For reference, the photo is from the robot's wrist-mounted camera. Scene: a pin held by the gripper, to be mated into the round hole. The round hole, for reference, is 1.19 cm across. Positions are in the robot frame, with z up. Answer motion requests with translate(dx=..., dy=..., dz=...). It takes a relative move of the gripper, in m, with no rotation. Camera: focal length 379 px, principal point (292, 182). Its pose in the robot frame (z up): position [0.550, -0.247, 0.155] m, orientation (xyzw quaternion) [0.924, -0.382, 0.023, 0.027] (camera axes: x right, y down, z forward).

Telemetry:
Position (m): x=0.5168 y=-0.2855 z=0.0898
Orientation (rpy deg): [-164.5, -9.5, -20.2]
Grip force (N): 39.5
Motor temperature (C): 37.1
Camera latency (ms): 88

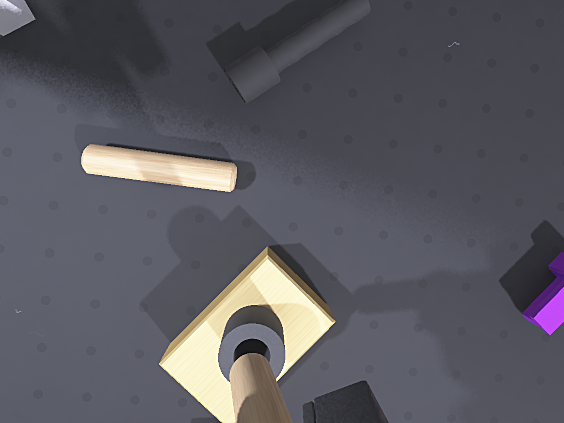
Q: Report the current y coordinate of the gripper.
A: -0.2855
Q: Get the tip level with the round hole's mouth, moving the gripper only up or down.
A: translate(dx=0.0000, dy=0.0000, dz=-0.0177)
